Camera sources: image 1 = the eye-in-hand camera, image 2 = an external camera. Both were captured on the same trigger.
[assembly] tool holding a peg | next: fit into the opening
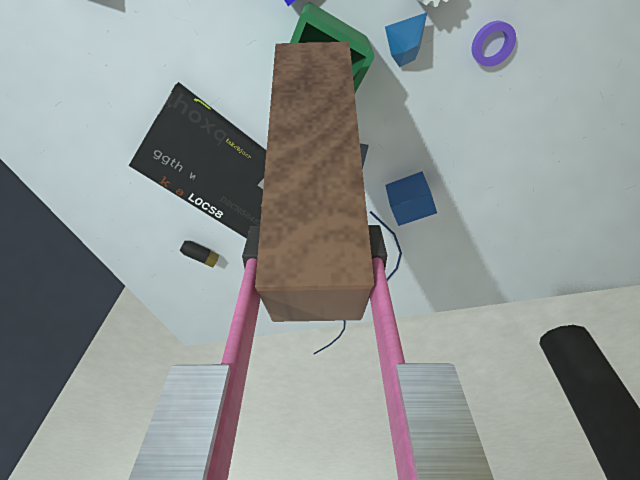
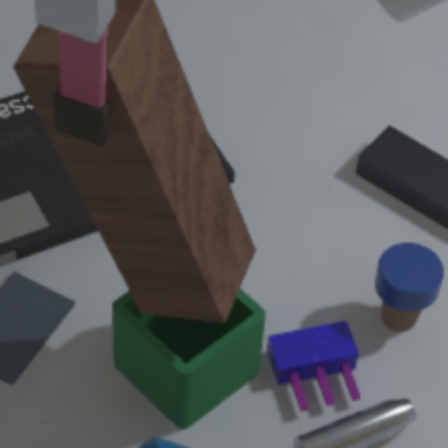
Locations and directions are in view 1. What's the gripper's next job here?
Swing the peg's rear end 2° left and 19° toward the top of the picture, pivoting on its tip. Turn it 27° clockwise, as seen from its rear end. Shift the peg 5 mm right and 2 mm toward the bottom of the picture. Then push it straight in.
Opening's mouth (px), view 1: (322, 73)
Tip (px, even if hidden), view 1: (313, 75)
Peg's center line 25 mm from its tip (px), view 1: (313, 104)
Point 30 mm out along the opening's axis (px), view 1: (320, 88)
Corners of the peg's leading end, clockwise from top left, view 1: (277, 44), (347, 42), (343, 101), (284, 103)
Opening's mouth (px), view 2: (189, 309)
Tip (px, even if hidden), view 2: (199, 283)
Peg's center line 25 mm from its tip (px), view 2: (181, 243)
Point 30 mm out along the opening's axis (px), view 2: (191, 266)
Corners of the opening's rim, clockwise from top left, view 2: (122, 305), (192, 256), (255, 313), (185, 364)
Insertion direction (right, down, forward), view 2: [-0.07, 0.54, 0.84]
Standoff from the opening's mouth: 14 mm
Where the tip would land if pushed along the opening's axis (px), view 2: (198, 302)
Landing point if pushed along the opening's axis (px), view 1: (314, 68)
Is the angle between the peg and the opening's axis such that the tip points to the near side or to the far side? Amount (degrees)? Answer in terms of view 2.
Near side, 4°
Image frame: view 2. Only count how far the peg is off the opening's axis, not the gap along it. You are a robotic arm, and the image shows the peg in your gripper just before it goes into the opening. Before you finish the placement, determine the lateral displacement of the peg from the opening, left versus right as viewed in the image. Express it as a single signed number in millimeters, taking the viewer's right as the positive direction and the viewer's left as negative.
+4 mm
